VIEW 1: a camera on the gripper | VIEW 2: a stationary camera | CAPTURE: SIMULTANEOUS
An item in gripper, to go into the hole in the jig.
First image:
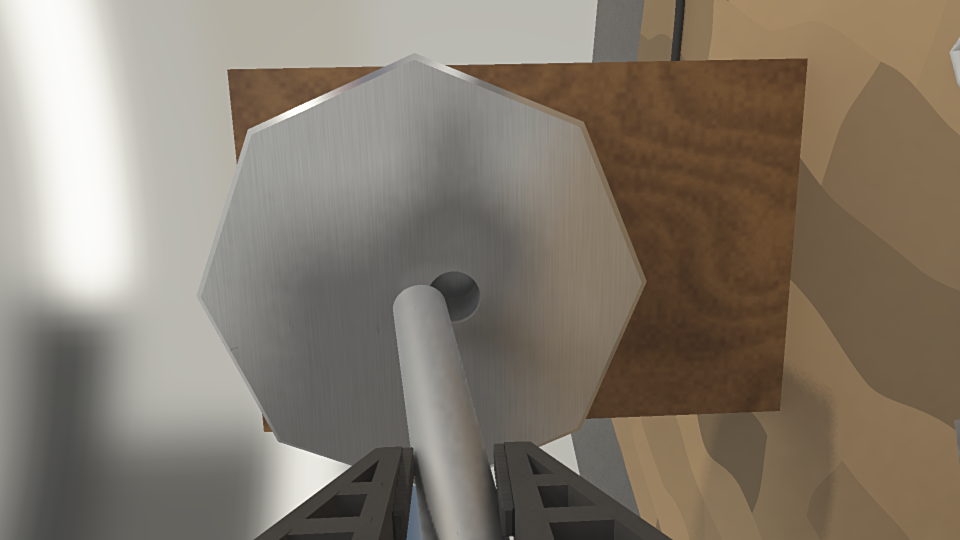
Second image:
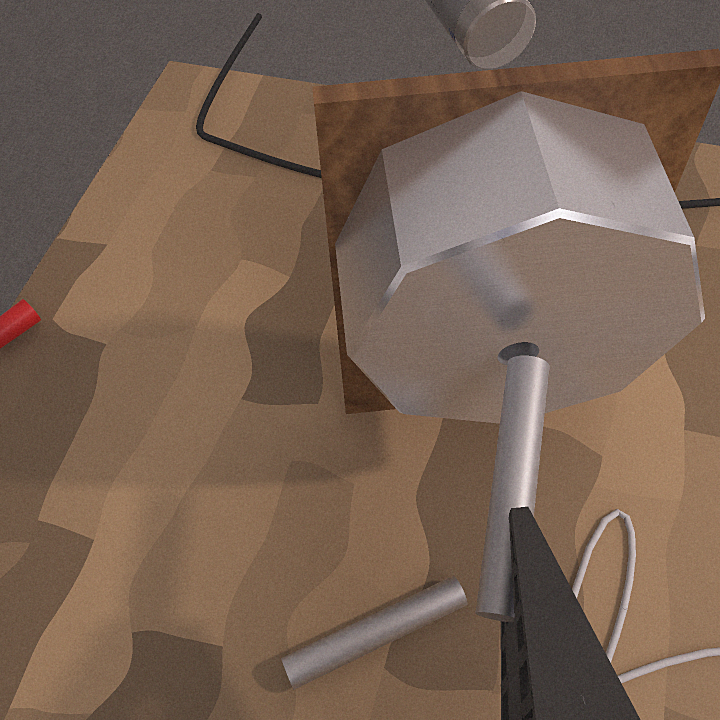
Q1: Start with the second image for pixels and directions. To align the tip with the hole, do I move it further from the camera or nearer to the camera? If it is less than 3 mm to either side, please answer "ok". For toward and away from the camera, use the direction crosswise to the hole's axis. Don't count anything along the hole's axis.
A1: Further
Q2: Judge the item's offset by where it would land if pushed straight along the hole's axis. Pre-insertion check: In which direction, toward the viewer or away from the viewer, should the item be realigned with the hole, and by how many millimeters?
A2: Away from the viewer, 8 mm
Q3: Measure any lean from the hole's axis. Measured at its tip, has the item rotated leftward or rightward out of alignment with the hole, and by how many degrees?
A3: Rightward, 19°
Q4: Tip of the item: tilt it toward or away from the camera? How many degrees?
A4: Away, 4°
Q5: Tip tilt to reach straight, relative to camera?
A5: 4° away from the camera.
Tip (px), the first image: (419, 307)
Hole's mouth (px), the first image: (453, 297)
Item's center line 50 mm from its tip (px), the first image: (447, 446)
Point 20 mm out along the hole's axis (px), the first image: (453, 317)
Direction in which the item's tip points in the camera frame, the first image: [-0.19, -0.47, 0.86]
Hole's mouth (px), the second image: (518, 354)
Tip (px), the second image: (528, 364)
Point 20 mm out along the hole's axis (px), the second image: (530, 403)
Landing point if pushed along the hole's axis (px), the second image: (522, 339)
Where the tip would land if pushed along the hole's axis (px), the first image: (421, 298)
